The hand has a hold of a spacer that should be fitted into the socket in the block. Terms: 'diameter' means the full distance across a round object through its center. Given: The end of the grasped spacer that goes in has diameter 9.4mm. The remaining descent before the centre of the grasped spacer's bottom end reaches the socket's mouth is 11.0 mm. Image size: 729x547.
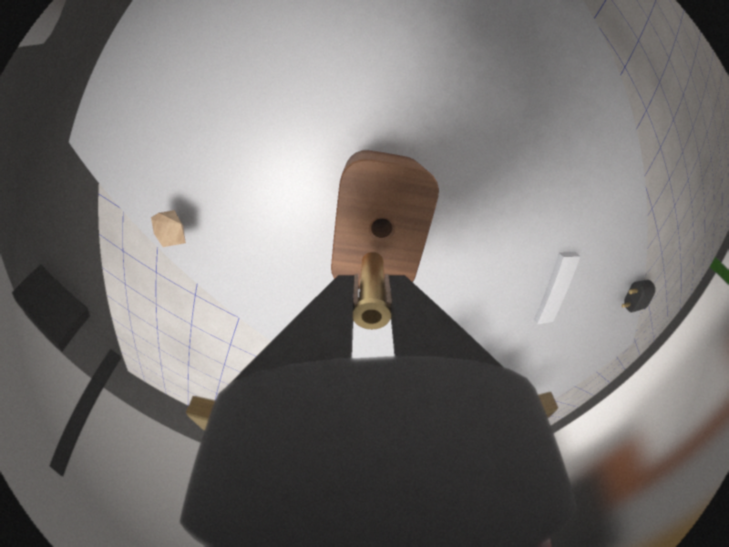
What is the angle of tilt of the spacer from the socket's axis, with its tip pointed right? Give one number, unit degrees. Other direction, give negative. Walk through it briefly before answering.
Tip at [372, 261]
30 mm back along its center line: [371, 309]
If it were straight, that would be at [374, 307]
The difference has a component of 3.3 px left
At about 2.98 px/mm, that's 3.3 / 2.98 = 1.1 mm
Its tail end leans asin(1.1 / 30) = 2° that way, so its tip points right
Answer: 2
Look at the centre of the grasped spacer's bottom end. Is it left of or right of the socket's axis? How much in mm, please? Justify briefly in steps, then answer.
Tip at [372, 261], socket at [381, 229]
Gap along the axis ≈ 11.0 mm
Pushed straight in, it lands at [371, 249]
Its miss has a component of 11.8 px left
Scale that way ≈ 2.19 px/mm
Offset = 11.8 / 2.19 = 5.4 mm
Answer: Left, 5.4 mm
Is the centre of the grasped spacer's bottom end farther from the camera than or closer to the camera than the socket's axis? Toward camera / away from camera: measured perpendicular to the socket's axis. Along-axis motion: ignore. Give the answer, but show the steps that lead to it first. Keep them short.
Tip at [372, 261], socket at [381, 229]
Gap along the axis ≈ 11.0 mm
Pushed straight in, it lands at [371, 249]
Its miss has a component of 18.9 px farther from the camera
Scale that way ≈ 1.96 px/mm
Offset = 18.9 / 1.96 = 9.6 mm
Answer: Farther
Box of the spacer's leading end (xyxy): [361, 252, 383, 270]
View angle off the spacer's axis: 32°
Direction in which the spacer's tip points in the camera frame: [0.03, -0.58, 0.82]
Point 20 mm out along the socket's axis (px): [384, 250]
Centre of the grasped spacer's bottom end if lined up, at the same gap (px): [383, 240]
